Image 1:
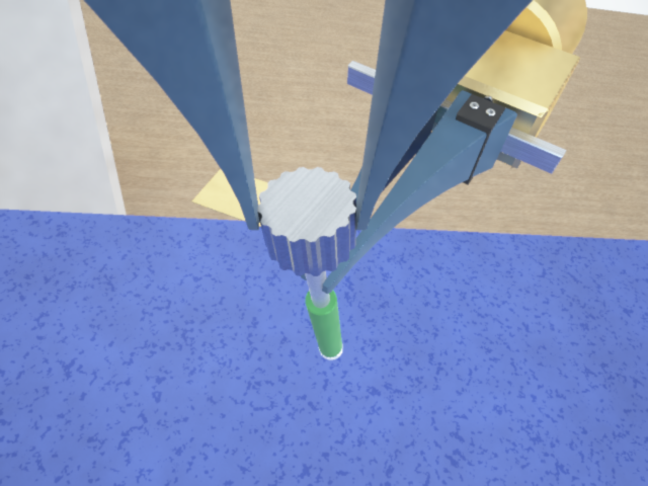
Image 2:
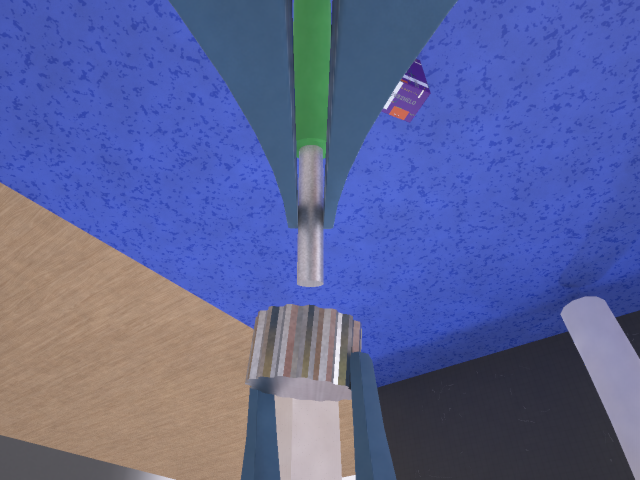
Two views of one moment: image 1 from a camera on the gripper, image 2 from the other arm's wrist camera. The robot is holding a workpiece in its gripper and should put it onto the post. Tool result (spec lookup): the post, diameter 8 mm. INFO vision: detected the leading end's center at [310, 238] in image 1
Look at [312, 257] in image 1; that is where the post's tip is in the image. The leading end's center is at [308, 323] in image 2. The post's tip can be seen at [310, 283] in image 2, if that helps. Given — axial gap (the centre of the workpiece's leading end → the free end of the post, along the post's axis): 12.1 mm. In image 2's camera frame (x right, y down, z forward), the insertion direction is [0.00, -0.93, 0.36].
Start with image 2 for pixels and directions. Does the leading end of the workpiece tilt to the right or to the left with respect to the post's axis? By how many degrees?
5.3 degrees right
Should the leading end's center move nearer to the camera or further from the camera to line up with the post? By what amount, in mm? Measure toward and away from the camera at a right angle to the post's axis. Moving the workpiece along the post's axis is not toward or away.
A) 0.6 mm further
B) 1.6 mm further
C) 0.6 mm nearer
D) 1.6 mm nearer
B
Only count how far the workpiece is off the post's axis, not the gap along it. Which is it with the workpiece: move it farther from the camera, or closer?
Move it farther from the camera, 1.6 mm.
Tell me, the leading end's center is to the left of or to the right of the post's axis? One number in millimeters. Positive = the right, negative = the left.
-0.3
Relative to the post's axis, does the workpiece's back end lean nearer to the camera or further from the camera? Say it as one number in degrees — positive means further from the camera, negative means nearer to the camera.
-9.0
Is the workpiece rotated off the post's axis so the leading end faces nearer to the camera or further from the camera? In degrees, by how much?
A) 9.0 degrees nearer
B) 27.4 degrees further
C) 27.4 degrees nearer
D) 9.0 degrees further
D
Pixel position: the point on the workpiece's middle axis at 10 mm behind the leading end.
[305, 358]
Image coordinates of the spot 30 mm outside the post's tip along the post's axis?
[309, 389]
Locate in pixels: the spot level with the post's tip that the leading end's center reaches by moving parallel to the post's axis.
[309, 282]
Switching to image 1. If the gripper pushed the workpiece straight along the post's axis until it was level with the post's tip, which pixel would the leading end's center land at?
[313, 253]
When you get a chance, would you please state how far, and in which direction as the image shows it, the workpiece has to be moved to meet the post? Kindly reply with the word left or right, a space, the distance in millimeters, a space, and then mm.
left 0.9 mm
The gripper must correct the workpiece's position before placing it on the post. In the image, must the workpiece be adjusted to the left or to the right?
To the left
